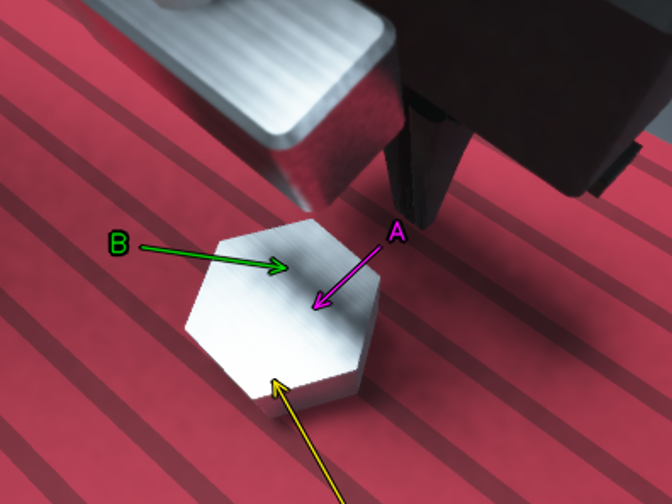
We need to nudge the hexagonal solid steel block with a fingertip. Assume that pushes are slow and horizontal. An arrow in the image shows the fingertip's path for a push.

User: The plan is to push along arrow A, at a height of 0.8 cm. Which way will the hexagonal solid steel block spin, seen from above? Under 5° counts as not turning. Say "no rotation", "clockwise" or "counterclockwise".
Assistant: no rotation
